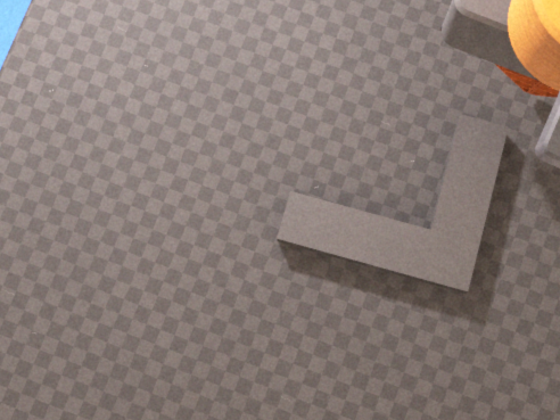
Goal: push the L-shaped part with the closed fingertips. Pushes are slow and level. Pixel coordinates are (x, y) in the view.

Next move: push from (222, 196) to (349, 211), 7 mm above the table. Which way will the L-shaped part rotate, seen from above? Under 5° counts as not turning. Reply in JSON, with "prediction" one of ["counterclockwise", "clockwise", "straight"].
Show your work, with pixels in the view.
In the view, it goes mostly right.
The center of mass is at (412, 217).
The push's line passes through the center of mass.
Pushing right, through the center of mass, slides it with almost no turn.
Answer: {"prediction": "straight"}
